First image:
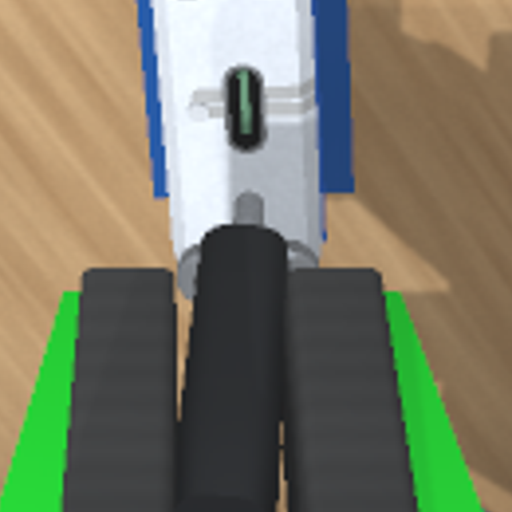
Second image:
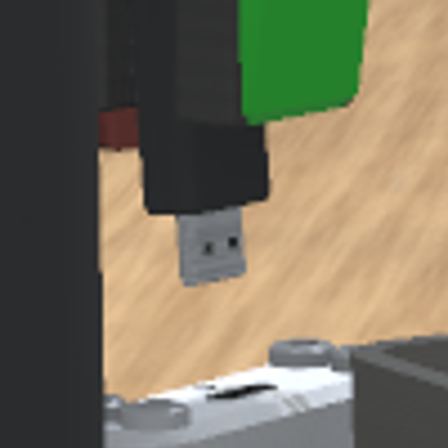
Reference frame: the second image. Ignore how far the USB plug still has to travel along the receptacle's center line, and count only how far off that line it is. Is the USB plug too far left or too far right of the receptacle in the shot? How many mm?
Left, 2.2 mm
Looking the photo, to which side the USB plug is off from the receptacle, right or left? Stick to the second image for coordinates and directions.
Left
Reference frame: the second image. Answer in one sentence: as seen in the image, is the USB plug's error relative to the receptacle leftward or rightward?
Its error is leftward.
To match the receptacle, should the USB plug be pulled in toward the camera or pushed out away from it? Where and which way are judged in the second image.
Pushed out
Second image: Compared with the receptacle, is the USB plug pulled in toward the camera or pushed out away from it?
Pulled in
